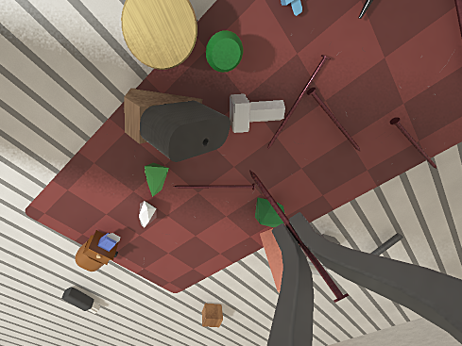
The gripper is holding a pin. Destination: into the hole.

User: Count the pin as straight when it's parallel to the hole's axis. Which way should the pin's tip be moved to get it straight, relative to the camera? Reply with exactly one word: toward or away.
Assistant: toward
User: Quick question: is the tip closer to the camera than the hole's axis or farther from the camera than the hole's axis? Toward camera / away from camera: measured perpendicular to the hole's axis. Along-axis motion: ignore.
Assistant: farther
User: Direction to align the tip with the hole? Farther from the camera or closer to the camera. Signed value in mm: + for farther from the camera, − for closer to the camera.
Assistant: -6.3
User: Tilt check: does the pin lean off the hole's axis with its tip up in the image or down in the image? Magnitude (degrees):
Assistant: 19° up
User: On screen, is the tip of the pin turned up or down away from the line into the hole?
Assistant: up
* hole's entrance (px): (205, 142)
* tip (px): (249, 170)
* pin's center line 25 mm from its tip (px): (272, 201)
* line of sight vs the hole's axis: 54°
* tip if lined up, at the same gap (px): (246, 167)
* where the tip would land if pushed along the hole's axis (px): (210, 145)
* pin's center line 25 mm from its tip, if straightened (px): (284, 191)
